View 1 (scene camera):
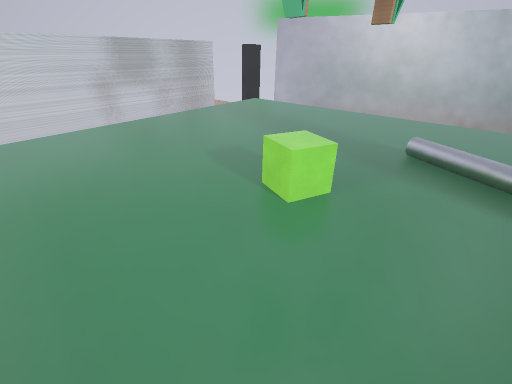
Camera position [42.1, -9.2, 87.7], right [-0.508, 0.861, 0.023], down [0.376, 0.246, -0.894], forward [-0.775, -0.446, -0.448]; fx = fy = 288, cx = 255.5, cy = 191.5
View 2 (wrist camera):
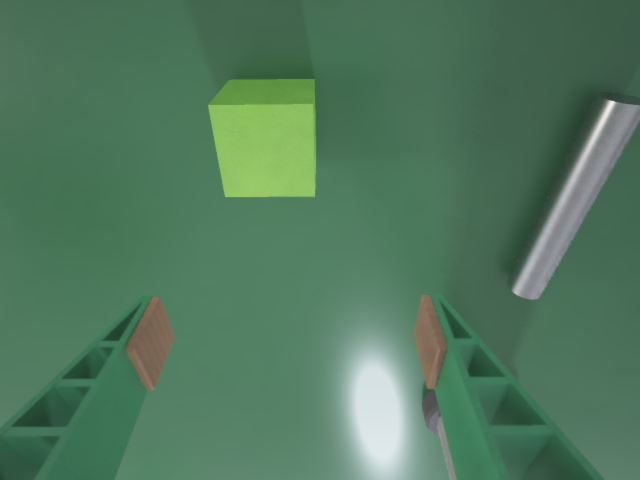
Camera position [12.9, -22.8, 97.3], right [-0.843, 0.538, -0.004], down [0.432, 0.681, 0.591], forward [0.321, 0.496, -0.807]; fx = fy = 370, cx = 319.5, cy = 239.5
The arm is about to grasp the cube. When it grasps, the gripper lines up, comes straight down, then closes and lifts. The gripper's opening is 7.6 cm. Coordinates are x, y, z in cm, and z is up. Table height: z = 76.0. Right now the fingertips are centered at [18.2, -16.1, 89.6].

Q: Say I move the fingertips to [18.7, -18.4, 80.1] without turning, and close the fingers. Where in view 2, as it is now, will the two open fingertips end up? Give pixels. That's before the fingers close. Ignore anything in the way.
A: [190, 144] and [347, 142]

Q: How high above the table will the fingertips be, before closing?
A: 4.1 cm

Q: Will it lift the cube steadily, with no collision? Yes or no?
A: Yes

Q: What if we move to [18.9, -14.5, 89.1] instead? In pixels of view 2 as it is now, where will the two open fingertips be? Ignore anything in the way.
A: [191, 340] and [414, 339]

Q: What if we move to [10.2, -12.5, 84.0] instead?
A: [420, 190] and [608, 188]
